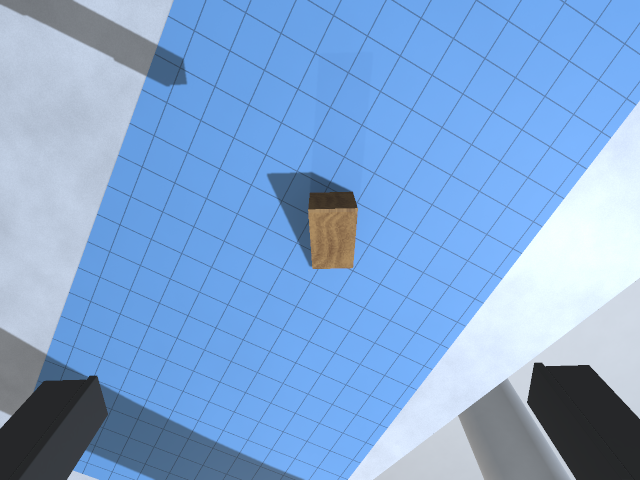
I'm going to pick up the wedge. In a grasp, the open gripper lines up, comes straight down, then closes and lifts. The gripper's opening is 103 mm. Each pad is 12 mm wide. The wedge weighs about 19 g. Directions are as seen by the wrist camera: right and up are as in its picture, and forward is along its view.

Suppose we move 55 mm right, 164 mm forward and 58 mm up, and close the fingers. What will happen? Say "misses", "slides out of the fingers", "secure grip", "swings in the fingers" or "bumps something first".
bumps something first

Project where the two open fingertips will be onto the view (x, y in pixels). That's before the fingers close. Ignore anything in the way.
(323, 208) and (485, 202)

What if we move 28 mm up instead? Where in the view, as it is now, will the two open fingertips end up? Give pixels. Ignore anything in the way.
(103, 280) and (529, 266)

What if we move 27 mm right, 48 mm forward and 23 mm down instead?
(248, 409) and (537, 401)

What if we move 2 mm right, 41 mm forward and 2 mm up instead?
(170, 343) and (473, 333)

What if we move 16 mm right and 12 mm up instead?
(170, 344) and (597, 331)
